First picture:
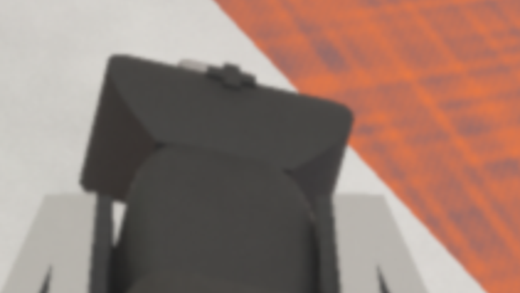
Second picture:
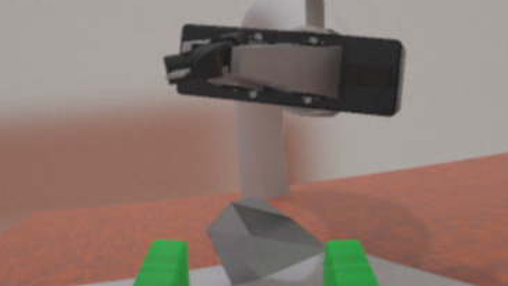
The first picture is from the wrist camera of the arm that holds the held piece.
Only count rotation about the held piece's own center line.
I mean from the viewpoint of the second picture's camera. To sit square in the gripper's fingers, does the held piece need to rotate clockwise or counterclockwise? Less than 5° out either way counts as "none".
clockwise
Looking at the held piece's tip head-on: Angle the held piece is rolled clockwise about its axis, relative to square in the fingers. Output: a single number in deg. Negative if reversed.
-13
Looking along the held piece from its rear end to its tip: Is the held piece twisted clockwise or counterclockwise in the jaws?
clockwise
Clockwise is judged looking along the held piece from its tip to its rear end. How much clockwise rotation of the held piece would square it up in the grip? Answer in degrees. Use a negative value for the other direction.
13
